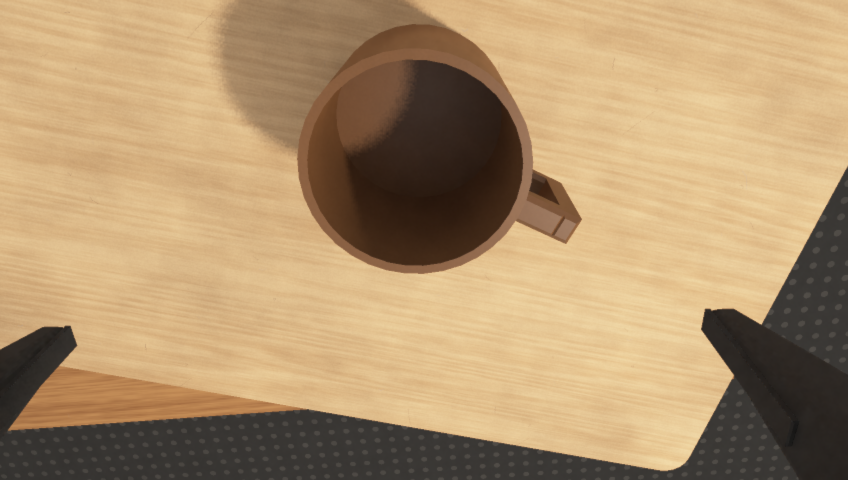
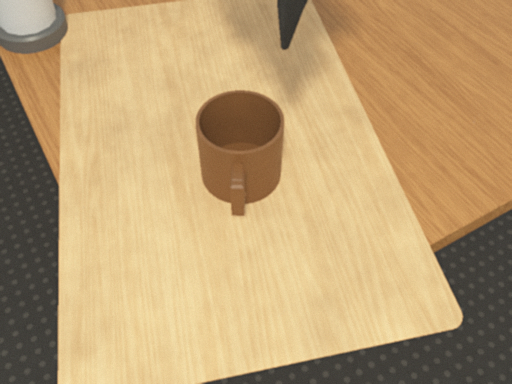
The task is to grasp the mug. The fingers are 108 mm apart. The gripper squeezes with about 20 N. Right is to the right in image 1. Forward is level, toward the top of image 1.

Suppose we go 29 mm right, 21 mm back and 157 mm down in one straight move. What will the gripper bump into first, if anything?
The mug
